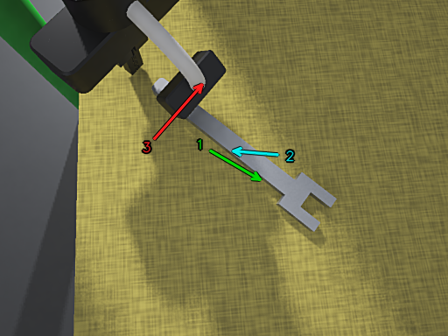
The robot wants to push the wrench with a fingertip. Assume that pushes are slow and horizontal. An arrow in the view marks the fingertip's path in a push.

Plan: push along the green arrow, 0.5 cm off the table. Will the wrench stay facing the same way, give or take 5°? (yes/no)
yes
